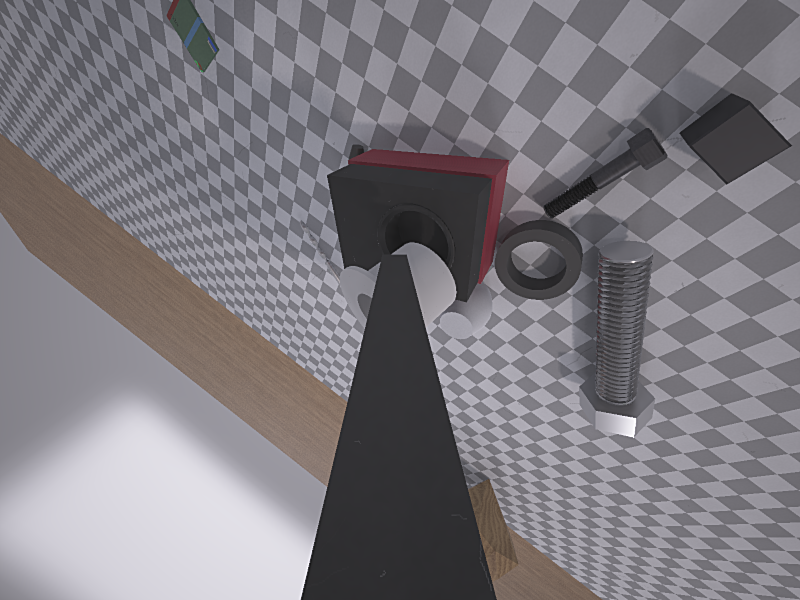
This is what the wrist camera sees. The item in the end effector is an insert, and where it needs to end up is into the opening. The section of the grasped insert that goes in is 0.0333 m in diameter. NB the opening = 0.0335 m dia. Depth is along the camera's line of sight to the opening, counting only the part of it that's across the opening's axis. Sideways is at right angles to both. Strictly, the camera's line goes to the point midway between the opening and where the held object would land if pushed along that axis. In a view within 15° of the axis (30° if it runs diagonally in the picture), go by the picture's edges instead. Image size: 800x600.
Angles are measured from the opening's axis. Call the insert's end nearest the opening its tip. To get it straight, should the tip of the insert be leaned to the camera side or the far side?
Lean it 18° to the far side.
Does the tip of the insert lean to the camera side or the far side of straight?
It leans to the camera side, by 18°.
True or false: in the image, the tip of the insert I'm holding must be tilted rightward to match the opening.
False
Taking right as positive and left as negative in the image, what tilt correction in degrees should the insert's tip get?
-10°
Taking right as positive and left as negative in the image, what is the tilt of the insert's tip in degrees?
10°
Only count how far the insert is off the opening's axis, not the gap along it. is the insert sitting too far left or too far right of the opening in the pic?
too far right
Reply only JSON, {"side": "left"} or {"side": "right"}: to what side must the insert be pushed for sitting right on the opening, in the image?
{"side": "left"}
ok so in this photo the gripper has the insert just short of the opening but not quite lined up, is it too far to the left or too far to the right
too far to the right
